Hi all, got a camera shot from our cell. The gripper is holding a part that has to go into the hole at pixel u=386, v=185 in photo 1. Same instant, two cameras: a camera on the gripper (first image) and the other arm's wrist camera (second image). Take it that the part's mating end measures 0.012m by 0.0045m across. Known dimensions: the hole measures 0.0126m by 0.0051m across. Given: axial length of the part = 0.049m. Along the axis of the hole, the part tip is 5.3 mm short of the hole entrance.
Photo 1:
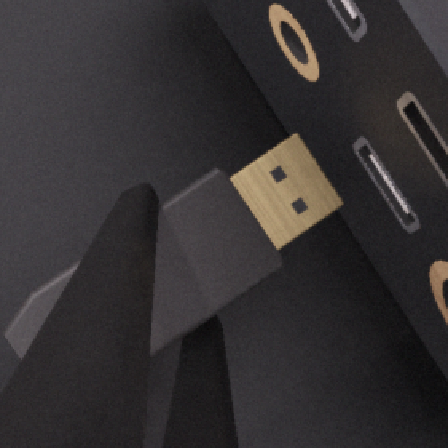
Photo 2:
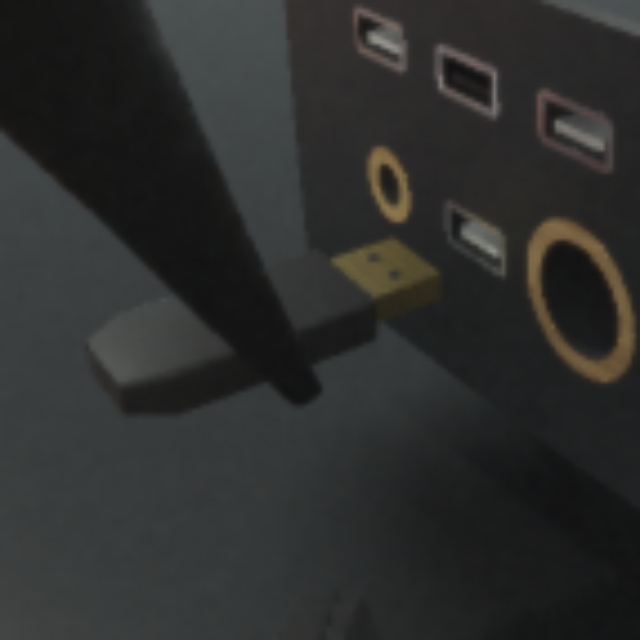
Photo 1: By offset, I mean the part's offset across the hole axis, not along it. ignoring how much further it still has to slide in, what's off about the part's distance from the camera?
it's too far
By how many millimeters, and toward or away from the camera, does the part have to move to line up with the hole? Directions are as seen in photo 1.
6.2 mm toward the camera.
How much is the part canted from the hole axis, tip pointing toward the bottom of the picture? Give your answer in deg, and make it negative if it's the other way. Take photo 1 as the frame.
-2
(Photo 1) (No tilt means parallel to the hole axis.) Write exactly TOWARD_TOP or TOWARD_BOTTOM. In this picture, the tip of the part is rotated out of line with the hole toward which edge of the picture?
TOWARD_TOP
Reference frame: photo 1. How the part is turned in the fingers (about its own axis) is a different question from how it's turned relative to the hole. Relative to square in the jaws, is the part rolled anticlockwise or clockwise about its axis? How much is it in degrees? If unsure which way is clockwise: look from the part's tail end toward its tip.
Anticlockwise, 21°
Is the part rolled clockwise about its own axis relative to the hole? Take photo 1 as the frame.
Yes
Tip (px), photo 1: (317, 169)
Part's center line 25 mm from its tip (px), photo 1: (173, 269)
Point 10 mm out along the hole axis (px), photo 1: (327, 223)
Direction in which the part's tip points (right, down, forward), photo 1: [0.80, -0.56, 0.21]
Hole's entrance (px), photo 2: (474, 238)
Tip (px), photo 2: (417, 267)
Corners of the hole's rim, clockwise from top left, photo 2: (449, 207), (499, 237), (501, 270), (451, 239)
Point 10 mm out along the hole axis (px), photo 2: (413, 258)
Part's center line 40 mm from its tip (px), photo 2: (165, 357)
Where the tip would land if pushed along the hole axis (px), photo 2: (448, 257)
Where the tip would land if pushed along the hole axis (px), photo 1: (348, 150)
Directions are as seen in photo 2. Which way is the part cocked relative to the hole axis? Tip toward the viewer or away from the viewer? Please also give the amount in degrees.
Away, 2°
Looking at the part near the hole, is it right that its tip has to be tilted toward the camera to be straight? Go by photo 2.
Yes
